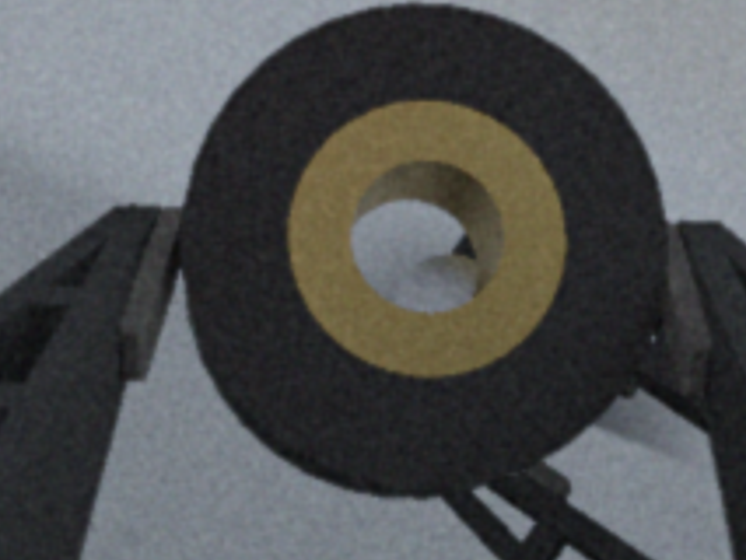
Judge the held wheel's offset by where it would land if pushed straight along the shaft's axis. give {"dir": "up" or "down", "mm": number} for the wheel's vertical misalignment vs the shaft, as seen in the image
{"dir": "up", "mm": 2.0}
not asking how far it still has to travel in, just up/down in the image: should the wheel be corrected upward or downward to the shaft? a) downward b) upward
a
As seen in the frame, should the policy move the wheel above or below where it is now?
Below
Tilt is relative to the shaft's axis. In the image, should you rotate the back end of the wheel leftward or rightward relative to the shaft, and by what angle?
Leftward, 6°
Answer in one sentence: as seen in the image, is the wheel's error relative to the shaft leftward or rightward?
Its error is leftward.
